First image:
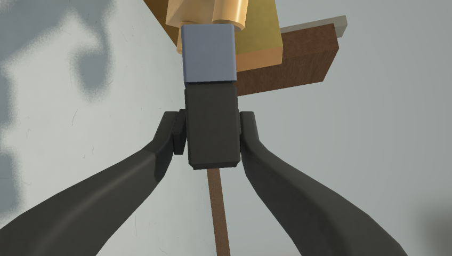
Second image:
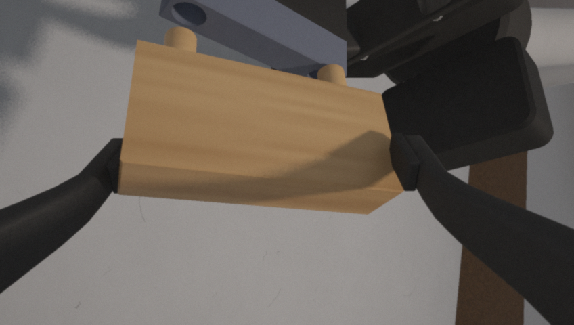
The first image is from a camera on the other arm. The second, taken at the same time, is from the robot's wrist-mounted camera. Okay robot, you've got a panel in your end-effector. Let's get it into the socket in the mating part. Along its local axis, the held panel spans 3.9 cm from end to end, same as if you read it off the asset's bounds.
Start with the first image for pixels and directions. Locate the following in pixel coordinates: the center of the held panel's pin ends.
[202, 43]
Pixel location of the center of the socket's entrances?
[203, 50]
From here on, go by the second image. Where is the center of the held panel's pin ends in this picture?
[261, 55]
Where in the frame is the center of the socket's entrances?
[262, 49]
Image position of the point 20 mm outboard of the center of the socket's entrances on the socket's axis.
[256, 119]
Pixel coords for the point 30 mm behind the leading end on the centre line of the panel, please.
[267, 157]
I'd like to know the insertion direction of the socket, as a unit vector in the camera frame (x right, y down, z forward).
[0.05, -0.94, 0.33]
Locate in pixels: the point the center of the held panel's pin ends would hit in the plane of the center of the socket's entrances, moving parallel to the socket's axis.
[261, 49]
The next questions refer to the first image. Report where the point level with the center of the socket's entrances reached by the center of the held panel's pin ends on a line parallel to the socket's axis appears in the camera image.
[203, 50]
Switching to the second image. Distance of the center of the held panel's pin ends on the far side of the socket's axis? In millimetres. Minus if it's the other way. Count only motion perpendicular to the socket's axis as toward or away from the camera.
0.0
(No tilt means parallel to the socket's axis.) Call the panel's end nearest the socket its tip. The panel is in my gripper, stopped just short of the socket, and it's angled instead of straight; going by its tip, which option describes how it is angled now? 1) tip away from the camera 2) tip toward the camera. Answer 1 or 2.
1
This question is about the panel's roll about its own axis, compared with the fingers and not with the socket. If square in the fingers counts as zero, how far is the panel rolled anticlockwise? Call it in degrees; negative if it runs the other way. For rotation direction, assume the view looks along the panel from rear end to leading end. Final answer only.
-23
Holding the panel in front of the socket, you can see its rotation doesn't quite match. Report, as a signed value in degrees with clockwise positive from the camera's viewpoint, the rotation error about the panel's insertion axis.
-14 degrees
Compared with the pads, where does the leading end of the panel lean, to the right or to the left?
left
